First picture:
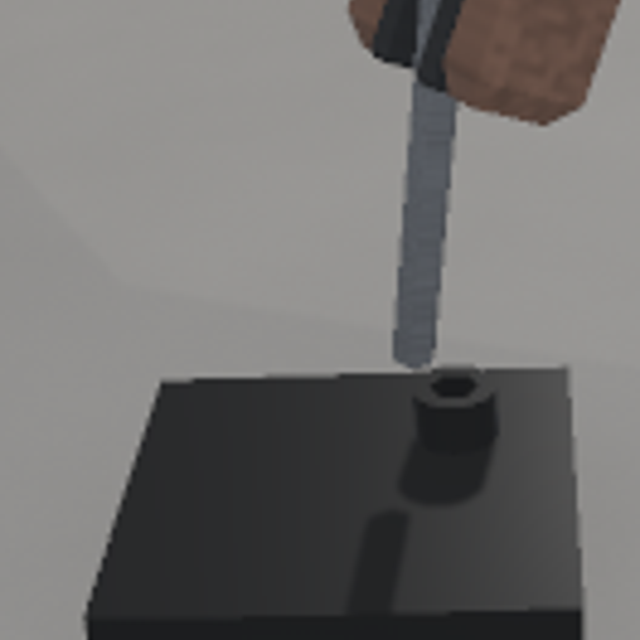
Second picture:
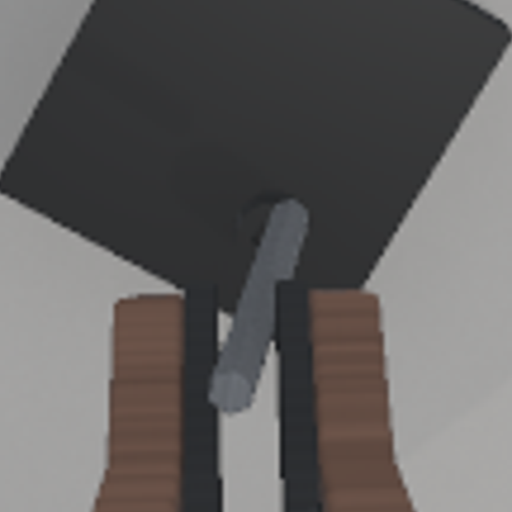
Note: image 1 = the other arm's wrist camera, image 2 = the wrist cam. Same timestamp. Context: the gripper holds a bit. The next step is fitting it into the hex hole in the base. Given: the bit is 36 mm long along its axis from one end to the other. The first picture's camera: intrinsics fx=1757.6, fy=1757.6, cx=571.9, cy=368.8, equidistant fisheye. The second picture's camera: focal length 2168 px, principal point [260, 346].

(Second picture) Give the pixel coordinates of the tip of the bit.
[290, 217]
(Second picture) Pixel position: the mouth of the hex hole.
[273, 239]
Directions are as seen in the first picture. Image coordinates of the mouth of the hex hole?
[454, 386]
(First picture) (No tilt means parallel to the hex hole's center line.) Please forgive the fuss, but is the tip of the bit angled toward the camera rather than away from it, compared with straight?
No
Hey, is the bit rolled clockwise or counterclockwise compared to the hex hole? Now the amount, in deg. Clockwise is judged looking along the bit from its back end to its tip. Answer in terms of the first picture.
Can't tell exactly from this view: probably between 9.0° counterclockwise and 38.0° counterclockwise. A closer look or another angle would help.
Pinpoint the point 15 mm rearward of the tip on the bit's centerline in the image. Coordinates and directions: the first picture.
[428, 173]
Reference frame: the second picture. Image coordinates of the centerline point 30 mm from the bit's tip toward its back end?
[243, 357]
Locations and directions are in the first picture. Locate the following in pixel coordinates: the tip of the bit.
[413, 358]
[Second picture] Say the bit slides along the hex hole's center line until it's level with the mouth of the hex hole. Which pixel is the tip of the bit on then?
[289, 209]
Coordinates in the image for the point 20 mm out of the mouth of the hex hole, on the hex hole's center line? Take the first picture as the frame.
[439, 129]
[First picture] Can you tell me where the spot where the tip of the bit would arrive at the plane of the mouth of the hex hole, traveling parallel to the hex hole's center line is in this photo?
[415, 387]
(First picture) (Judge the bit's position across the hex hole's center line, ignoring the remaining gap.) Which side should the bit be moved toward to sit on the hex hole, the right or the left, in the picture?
right
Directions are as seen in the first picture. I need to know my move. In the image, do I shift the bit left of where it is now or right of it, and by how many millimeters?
Right of it, 2.8 mm
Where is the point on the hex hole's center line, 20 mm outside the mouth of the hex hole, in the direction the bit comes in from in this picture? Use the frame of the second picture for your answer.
[278, 309]
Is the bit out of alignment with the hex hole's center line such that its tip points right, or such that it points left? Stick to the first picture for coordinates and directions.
left
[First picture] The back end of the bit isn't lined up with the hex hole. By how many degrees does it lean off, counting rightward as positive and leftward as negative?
+7.3°
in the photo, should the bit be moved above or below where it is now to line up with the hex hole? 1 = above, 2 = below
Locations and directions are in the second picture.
2
